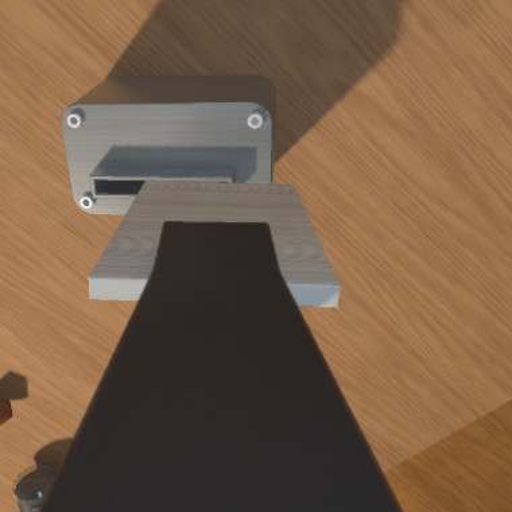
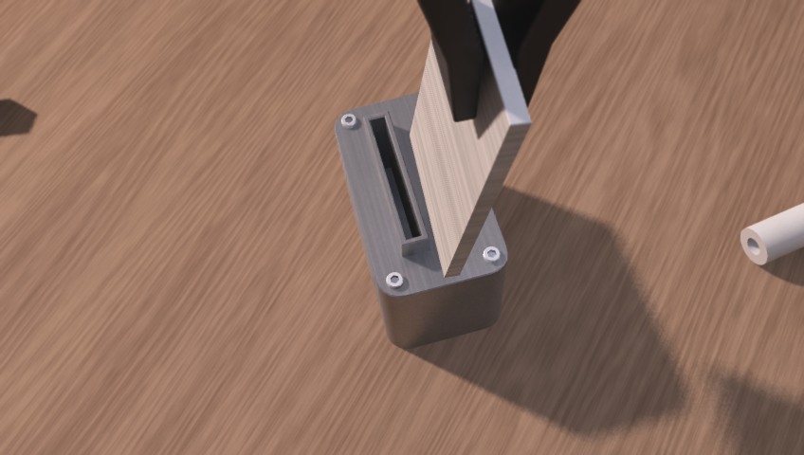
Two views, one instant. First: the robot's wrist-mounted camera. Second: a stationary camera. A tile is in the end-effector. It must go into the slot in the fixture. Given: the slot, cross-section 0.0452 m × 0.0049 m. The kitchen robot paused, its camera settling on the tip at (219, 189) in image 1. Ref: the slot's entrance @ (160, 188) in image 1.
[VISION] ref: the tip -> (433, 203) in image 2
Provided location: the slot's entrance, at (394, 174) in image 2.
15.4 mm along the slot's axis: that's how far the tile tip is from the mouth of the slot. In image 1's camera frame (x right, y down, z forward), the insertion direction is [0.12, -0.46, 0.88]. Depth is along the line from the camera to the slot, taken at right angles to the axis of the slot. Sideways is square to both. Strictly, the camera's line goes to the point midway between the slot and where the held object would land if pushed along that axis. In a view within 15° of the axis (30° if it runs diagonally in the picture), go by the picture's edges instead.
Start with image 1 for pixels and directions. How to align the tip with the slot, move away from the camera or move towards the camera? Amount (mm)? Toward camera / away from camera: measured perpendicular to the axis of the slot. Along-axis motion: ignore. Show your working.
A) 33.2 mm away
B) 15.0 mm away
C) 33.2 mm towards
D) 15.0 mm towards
Image 1: tip at (219, 189), slot at (160, 188)
Image 2: tip at (433, 203), slot at (394, 174)
Let g be the gap along the axis, d the offset away from image 1's camera, and s the offset to the right in image 1
s ≈ 17.3 mm
In image 1 it looks -8.4 mm out along the axis: 0.43 g + 0.9 d - 0.09 s = -8.4
In image 2 it looks 9.7 mm across the axis (right is positive): -0.96 d - 0.27 s = 9.7
Solving: g = 15.4 mm, d = -15.0 mm
Answer: B
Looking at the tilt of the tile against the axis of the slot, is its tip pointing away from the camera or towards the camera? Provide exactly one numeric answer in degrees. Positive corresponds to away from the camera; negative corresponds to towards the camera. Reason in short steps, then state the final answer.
If it were straight, the tile would be seen about 23° from end-on
It's seen about 14° from end-on
Its tail end leans 23 - 14 = 9° towards the camera, so its tip points away from the camera
Answer: 9
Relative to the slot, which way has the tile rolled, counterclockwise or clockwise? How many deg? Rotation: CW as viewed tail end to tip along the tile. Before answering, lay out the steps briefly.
Across its tip, its midline runs from (146, 186) to (293, 191)
Matched to the slot, that would run from (146, 190) to (293, 187)
So it's rolled about 3° clockwise
Answer: 3 degrees clockwise
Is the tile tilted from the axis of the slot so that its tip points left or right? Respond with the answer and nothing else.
left
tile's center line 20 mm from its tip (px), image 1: (218, 207)
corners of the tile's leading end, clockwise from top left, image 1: (146, 179), (293, 184), (292, 198), (146, 193)
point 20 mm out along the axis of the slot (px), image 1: (147, 213)
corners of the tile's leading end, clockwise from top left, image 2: (409, 135), (423, 134), (459, 275), (444, 278)
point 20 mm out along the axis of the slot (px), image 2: (390, 136)
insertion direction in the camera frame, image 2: [0.06, 0.48, 0.87]
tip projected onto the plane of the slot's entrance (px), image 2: (434, 229)
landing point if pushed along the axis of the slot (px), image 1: (225, 170)
